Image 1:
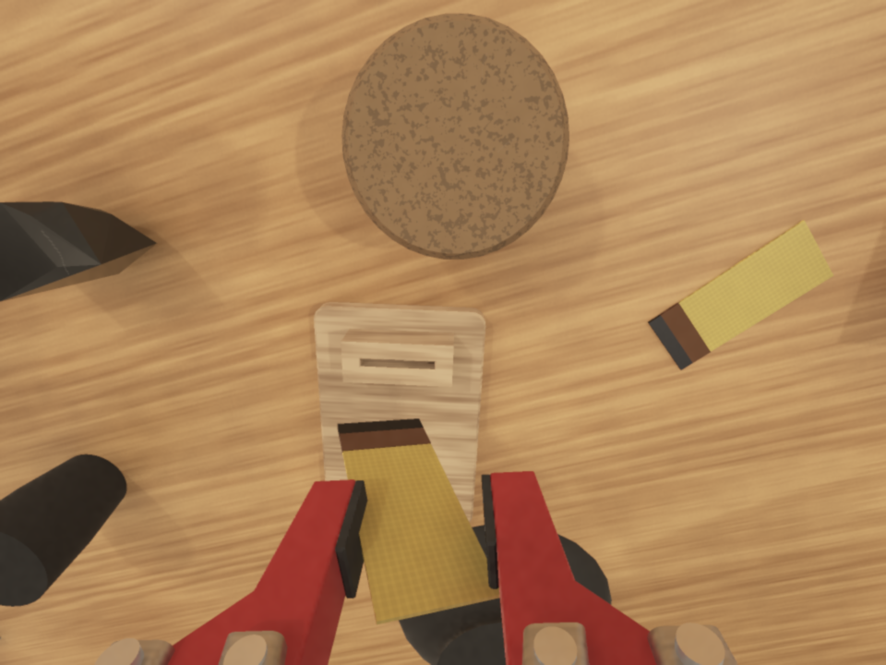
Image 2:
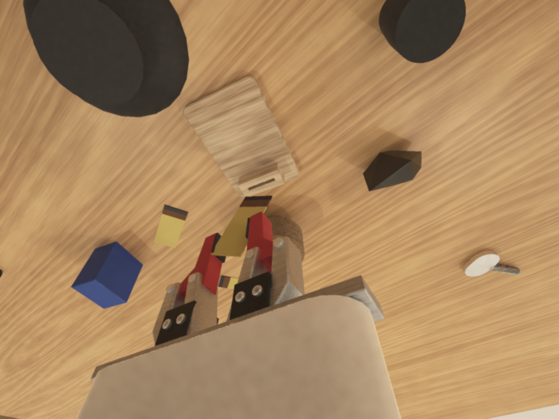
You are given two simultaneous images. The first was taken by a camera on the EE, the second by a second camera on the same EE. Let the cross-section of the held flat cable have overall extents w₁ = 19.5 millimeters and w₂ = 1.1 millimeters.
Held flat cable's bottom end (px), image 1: (379, 422)
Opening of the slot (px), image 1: (397, 364)
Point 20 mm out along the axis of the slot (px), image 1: (386, 399)
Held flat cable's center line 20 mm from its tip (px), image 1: (398, 479)
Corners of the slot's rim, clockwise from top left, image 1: (359, 359), (434, 362), (434, 369), (360, 366)
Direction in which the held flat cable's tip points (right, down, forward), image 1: [-0.31, -0.39, 0.87]
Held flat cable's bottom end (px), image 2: (258, 196)
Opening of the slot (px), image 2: (261, 184)
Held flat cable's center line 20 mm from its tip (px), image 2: (246, 218)
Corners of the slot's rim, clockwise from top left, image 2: (247, 188), (273, 178), (275, 180), (249, 190)
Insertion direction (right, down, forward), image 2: [-0.02, -0.65, 0.76]
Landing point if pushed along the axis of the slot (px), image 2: (259, 177)
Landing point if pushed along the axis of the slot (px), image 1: (391, 382)
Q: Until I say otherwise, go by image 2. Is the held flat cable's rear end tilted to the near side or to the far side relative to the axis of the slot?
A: Far side
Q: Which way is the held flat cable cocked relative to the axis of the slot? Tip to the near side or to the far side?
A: Near side
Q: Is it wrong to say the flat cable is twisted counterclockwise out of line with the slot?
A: Yes
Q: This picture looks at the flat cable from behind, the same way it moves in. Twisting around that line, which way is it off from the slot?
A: Clockwise.
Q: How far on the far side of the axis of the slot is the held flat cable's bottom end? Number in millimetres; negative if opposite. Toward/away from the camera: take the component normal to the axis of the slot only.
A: -5.6
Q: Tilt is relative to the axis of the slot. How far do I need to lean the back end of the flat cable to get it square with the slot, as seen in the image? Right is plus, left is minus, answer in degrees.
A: 19°
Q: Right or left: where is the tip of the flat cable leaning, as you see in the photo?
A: right
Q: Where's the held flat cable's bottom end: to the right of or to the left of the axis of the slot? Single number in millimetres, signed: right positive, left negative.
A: -1.3
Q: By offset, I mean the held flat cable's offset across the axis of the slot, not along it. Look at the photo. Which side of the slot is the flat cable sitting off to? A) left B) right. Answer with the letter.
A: A
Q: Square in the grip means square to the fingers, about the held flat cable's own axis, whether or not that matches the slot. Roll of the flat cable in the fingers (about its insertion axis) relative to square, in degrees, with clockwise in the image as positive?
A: 13°
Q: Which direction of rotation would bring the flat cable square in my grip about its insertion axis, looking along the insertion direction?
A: Counterclockwise
